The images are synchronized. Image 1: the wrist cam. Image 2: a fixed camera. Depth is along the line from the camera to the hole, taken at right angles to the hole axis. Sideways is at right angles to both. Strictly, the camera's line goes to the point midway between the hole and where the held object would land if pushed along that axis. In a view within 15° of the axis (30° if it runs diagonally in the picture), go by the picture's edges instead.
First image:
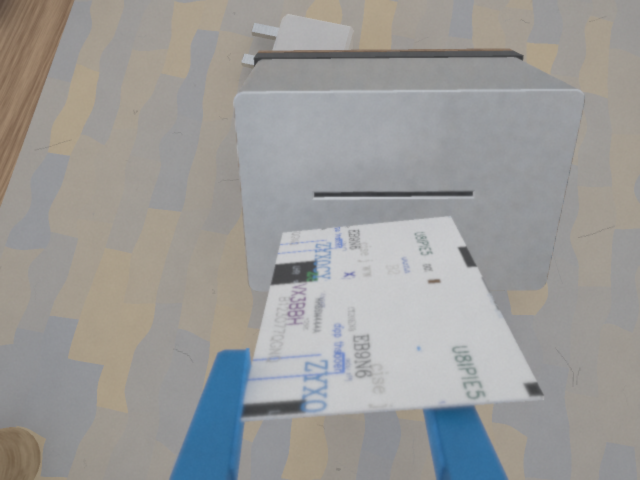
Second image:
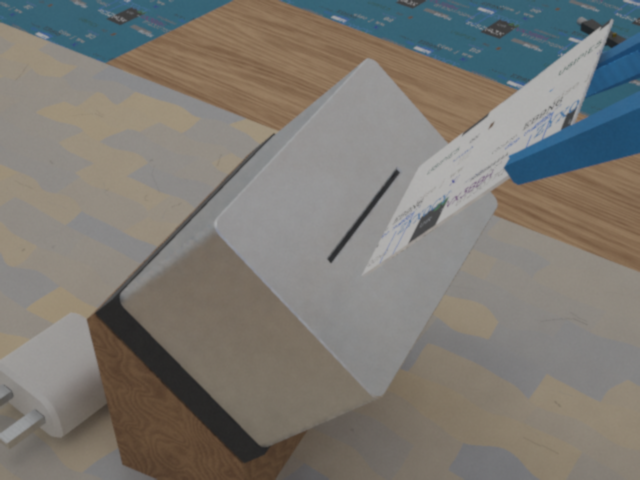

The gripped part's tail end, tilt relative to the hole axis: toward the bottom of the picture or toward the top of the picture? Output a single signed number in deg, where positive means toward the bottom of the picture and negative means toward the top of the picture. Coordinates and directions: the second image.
-3
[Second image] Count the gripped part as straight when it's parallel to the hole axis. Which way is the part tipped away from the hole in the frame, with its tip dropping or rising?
dropping
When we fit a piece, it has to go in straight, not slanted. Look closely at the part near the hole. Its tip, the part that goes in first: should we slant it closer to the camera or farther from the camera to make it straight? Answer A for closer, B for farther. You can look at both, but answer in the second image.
A
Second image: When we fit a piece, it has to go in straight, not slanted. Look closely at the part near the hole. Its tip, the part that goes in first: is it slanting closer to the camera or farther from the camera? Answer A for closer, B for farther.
B
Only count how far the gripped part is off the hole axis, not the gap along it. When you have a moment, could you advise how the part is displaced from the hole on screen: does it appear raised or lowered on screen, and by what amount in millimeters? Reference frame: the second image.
Lowered, 6 mm
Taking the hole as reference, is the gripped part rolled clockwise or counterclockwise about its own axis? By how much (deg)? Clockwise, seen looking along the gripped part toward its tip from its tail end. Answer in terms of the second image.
counterclockwise, 6 degrees
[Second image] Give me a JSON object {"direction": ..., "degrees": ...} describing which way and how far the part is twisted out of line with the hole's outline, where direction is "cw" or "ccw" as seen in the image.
{"direction": "ccw", "degrees": 6}
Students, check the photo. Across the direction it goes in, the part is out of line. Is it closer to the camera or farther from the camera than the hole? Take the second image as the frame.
Closer
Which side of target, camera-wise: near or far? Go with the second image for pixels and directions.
Near.
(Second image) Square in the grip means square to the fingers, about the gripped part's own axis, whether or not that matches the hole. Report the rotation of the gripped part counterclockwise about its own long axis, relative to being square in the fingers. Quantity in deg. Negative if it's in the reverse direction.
7
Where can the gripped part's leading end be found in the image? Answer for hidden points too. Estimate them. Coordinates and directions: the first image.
(365, 225)
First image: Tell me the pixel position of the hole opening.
(393, 195)
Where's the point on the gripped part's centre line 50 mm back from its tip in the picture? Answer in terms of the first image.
(375, 305)
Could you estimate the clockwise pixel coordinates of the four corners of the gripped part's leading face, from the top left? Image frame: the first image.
(287, 232), (446, 216), (446, 218), (287, 234)
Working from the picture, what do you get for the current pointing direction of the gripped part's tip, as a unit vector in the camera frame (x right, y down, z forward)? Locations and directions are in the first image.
[0.03, -0.40, 0.91]
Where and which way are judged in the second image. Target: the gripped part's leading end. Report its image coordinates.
(392, 219)
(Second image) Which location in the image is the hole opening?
(366, 212)
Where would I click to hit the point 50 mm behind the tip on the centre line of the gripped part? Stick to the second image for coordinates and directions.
(497, 142)
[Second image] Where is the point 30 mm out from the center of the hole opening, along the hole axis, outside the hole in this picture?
(426, 174)
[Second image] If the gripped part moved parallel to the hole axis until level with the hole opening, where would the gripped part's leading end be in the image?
(361, 239)
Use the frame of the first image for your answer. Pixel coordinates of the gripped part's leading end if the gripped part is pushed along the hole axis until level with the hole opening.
(362, 205)
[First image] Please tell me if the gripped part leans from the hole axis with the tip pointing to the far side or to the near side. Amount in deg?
far side, 4 degrees
